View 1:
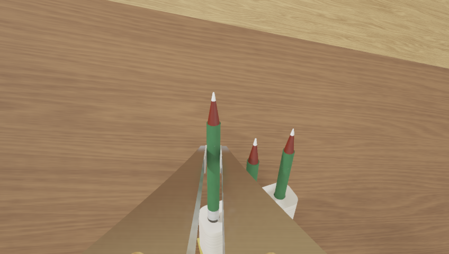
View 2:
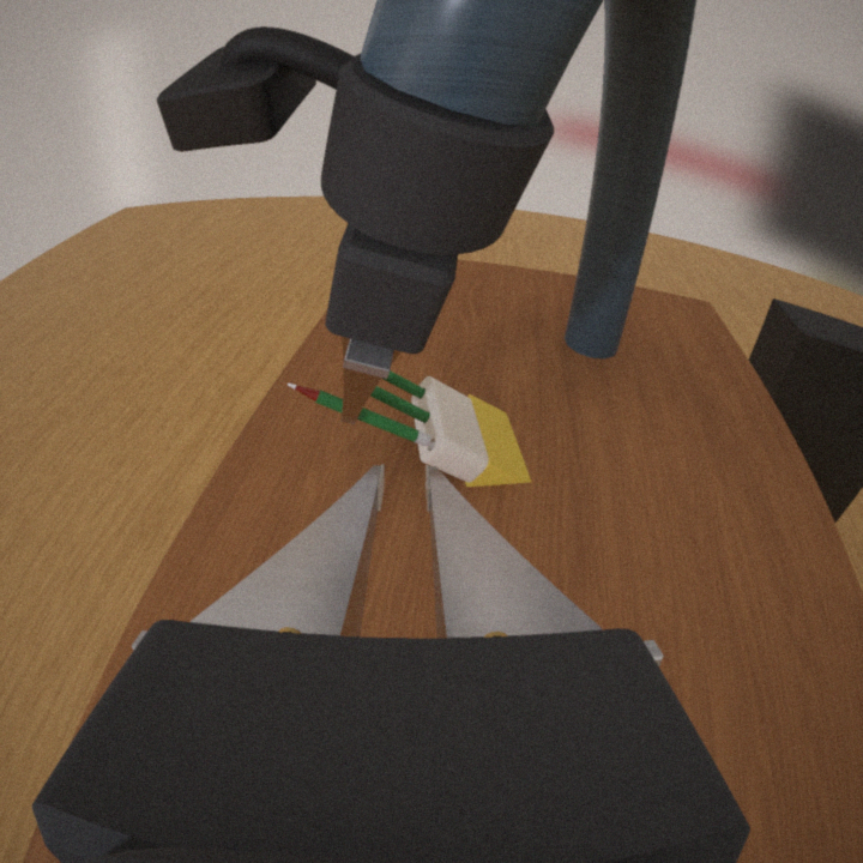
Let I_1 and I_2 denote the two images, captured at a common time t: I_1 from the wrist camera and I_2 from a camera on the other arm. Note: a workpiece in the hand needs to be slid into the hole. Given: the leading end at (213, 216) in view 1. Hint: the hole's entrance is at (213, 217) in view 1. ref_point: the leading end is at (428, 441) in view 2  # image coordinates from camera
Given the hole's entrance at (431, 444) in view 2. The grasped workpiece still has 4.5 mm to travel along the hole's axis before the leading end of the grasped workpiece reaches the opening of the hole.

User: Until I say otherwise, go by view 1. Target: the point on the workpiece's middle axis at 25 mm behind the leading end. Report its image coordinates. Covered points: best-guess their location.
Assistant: (213, 192)
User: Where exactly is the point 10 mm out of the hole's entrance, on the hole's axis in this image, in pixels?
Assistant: (213, 209)
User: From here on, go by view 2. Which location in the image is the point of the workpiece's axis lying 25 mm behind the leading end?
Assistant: (396, 428)
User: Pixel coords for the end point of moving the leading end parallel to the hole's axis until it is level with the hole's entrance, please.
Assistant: (433, 443)
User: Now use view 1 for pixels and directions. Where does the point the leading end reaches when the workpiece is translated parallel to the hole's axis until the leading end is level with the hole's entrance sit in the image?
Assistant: (213, 220)
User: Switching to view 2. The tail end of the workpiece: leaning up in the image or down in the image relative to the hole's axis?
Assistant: Down
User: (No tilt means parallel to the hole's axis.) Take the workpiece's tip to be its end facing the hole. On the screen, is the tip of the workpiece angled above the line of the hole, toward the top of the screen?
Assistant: Yes
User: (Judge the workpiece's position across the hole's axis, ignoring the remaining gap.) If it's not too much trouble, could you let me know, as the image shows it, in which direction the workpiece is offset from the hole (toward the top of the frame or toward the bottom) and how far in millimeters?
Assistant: Toward the top of the frame, 1.4 mm
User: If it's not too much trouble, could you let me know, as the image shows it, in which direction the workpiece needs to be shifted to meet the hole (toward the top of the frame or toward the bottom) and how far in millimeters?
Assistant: Toward the bottom of the frame, 1.4 mm
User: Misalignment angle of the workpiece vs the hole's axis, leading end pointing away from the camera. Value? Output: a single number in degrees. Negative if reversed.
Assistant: -4
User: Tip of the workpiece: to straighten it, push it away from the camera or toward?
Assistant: Away
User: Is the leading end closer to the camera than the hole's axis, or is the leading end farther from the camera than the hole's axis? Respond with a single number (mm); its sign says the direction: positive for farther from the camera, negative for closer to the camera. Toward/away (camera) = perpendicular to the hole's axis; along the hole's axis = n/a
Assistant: -2.5
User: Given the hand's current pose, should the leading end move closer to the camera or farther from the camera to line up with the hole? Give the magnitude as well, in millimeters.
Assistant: 2.5 mm farther
